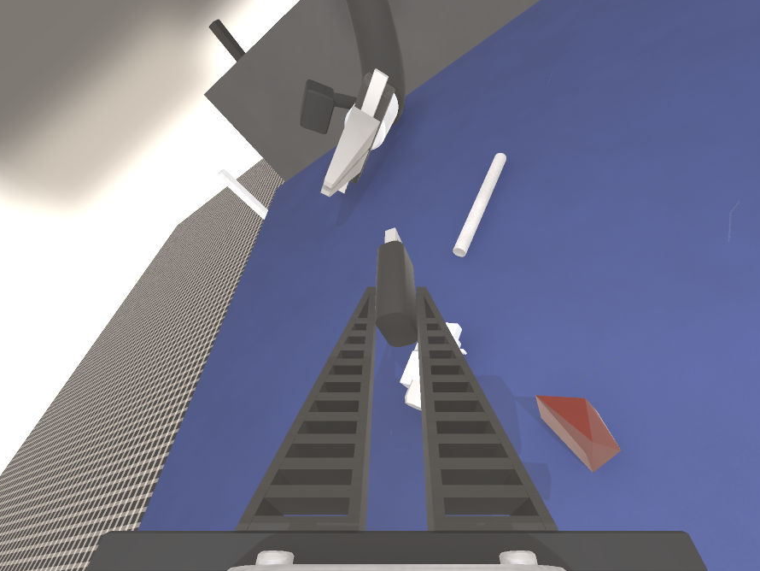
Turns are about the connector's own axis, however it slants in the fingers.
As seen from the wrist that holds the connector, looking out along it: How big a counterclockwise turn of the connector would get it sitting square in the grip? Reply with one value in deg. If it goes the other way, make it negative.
-21

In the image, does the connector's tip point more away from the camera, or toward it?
away

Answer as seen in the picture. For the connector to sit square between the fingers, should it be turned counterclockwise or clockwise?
clockwise

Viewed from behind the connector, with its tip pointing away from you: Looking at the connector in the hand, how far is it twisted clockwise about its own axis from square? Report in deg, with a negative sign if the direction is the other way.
-21

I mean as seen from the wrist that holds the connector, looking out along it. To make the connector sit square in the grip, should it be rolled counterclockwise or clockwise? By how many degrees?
clockwise, 21 deg
